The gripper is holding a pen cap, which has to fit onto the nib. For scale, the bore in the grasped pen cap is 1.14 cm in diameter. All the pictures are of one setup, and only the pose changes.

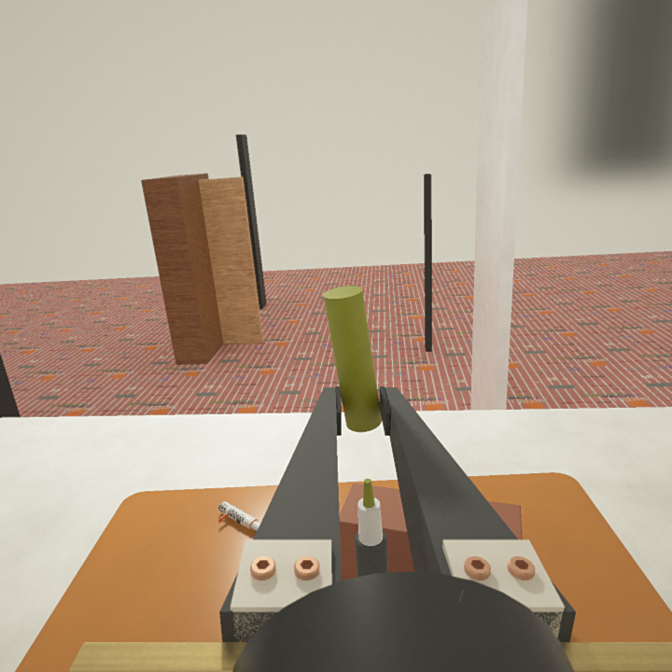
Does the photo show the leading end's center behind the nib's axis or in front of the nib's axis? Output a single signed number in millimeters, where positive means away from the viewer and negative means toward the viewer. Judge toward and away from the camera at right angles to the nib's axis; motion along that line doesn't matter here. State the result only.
4.7

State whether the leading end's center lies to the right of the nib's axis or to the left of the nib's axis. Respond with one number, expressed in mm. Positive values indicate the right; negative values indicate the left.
-0.2

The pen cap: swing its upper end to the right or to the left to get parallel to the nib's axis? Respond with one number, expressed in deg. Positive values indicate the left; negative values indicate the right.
-5

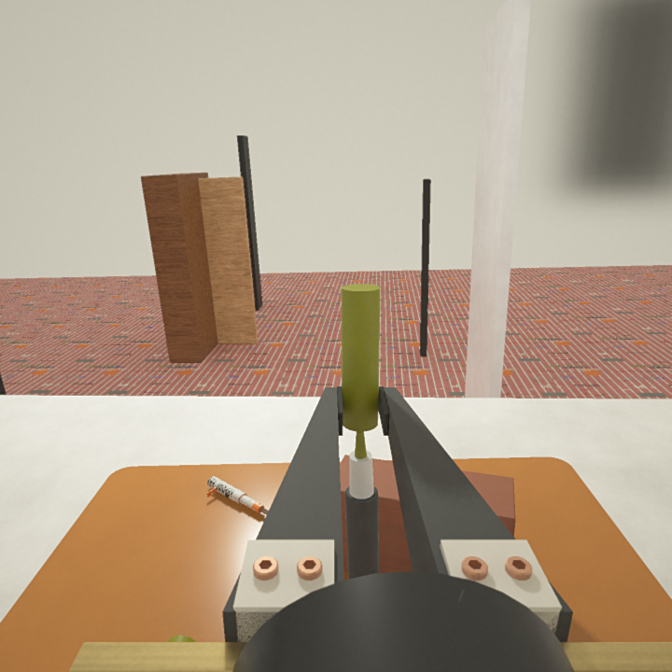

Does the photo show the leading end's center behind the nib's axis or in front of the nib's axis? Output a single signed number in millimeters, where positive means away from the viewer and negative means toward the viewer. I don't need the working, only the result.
0.7

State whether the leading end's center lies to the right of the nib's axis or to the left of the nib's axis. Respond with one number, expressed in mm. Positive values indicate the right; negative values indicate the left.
0.0

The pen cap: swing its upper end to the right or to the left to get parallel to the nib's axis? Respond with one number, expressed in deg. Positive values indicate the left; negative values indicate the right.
2

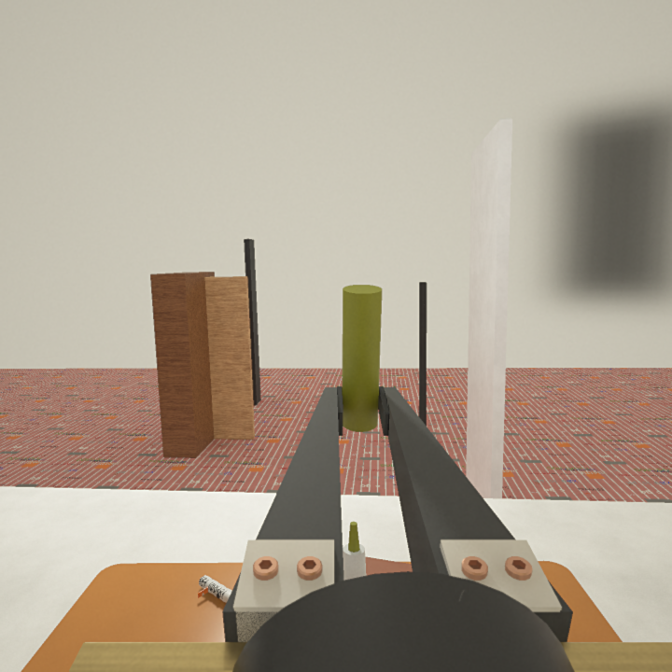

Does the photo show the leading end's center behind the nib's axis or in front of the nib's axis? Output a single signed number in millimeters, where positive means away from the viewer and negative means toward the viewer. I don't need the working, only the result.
-2.3

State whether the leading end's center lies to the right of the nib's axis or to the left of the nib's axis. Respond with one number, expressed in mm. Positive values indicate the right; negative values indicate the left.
3.0

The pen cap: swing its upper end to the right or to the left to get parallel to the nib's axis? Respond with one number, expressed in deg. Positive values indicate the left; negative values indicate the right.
2
